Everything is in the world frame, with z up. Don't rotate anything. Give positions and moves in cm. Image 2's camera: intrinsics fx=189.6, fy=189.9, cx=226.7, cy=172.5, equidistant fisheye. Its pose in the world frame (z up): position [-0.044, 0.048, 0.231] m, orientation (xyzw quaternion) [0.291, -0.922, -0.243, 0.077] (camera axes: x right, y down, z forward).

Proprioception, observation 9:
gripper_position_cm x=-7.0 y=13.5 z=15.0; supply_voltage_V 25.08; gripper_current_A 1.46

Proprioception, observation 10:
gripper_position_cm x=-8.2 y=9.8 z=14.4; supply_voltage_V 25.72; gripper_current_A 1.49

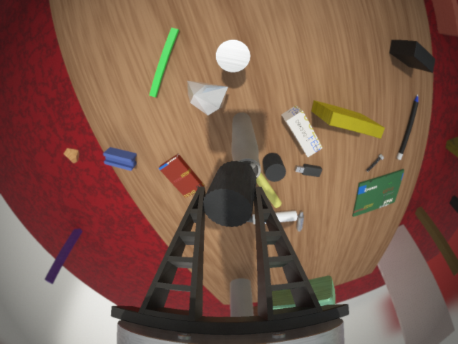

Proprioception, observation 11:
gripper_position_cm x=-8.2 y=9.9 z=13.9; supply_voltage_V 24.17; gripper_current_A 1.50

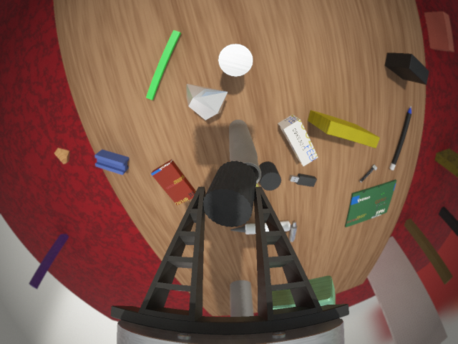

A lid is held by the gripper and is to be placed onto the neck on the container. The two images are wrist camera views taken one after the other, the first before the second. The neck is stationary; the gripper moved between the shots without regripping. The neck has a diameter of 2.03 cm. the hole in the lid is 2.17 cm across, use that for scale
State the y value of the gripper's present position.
9.9
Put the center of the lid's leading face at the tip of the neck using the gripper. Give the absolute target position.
x=-8.8 y=9.5 z=13.4
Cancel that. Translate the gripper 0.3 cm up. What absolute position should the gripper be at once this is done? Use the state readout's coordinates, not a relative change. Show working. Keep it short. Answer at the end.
Now at x=-8.2 y=9.9 z=13.9
Move by x=0.0 y=0.0 z=0.3
x: -8.2 + 0.0 = -8.2
y: 9.9 + 0.0 = 9.9
z: 13.9 + 0.3 = 14.2
So: x=-8.2 y=9.9 z=14.2
